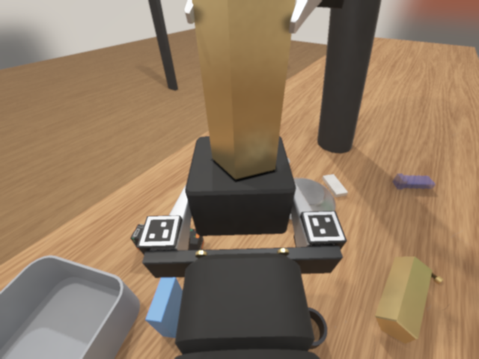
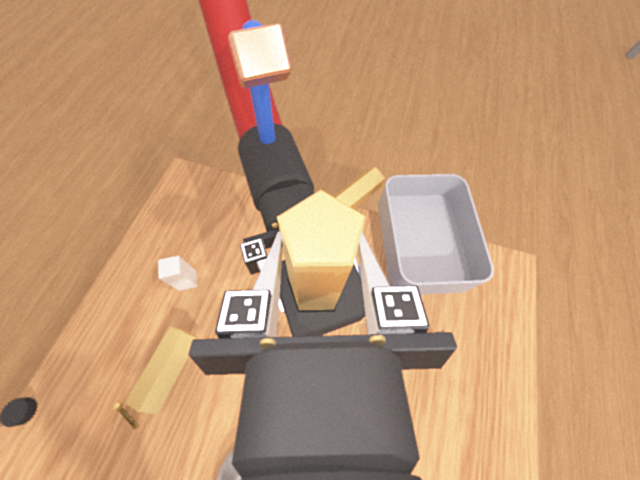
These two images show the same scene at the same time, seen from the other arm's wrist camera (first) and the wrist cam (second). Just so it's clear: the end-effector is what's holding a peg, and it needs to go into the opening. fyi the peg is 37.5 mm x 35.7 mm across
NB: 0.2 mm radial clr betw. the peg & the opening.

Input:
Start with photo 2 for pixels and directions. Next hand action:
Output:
It's lined up and straight, so push it straight in.
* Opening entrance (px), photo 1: x=245, y=159
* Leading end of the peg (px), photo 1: x=245, y=158
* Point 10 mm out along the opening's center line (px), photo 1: x=245, y=144
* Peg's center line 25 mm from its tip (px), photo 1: x=245, y=120
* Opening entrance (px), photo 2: x=315, y=287
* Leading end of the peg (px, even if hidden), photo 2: x=315, y=287
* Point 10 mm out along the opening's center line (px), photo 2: x=316, y=283
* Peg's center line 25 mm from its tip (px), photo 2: x=317, y=276
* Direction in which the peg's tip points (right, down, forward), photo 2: [-0.04, 0.41, 0.91]
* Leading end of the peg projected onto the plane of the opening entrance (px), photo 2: x=315, y=287
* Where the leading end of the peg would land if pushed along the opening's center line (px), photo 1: x=245, y=159
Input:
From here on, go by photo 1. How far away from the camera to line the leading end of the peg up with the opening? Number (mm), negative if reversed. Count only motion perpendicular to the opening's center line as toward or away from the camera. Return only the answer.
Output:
0.1
